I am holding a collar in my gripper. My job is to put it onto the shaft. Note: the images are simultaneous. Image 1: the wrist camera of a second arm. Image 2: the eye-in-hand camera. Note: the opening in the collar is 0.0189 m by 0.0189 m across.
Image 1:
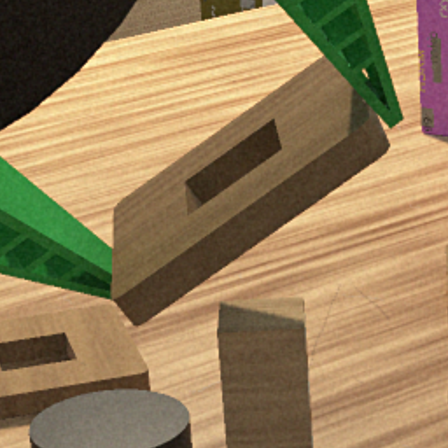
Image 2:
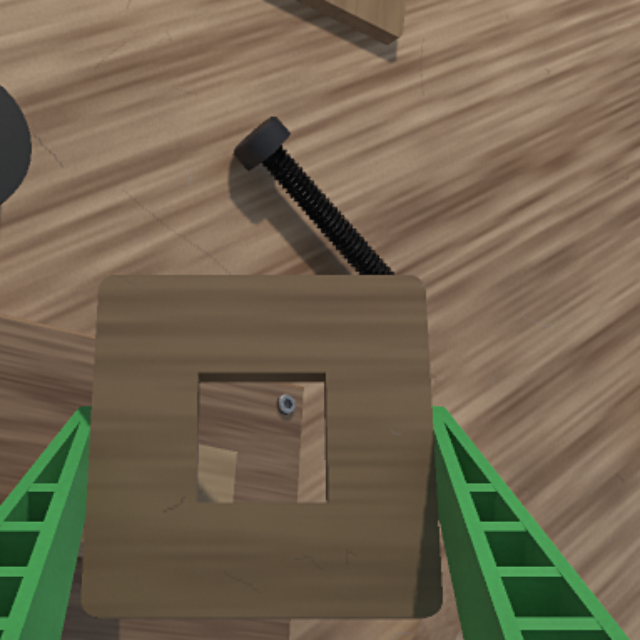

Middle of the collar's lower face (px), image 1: (252, 193)
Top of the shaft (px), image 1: (261, 314)
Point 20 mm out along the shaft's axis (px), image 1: (253, 202)
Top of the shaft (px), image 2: (195, 488)
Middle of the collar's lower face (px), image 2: (261, 444)
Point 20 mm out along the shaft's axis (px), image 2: (259, 471)
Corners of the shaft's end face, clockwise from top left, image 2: (160, 436), (236, 452), (229, 540), (150, 527)
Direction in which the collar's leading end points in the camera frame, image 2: [0.00, 0.36, 0.93]
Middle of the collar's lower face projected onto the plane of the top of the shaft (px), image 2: (197, 463)
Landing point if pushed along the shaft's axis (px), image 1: (261, 305)
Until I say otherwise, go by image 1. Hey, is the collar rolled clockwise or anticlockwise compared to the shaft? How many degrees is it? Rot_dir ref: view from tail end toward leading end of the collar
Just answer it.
Anticlockwise, 4.6 deg
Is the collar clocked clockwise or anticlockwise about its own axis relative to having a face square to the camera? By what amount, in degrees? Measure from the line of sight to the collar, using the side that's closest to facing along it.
Clockwise, 7.9 deg
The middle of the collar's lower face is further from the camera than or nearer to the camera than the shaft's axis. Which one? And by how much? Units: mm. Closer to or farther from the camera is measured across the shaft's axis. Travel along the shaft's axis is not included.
Further, 4 mm
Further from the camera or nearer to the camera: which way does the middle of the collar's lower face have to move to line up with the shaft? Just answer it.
Nearer
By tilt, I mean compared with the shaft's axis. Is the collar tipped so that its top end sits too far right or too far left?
left
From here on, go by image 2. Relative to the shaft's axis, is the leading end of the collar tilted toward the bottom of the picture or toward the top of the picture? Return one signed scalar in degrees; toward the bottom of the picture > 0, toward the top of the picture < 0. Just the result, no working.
9.8
